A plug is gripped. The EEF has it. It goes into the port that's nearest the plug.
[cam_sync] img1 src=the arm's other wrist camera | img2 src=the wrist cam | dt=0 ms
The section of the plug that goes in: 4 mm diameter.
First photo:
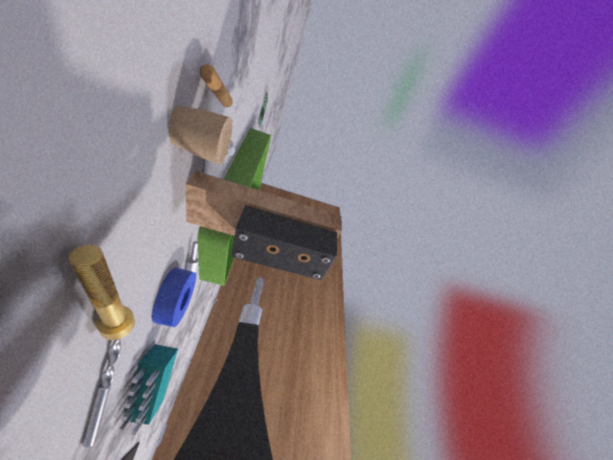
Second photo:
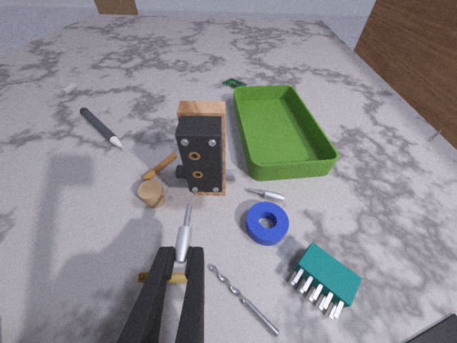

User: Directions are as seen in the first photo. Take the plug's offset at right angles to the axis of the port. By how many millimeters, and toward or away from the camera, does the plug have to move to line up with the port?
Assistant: 3.5 mm away from the camera.
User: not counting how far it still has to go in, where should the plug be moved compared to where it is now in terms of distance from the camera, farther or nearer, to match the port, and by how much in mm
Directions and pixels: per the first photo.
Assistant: farther, 3.5 mm
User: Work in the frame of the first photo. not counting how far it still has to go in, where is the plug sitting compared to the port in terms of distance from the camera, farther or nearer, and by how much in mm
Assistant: nearer, 3.5 mm
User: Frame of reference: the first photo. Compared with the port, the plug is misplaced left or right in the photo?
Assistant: Left
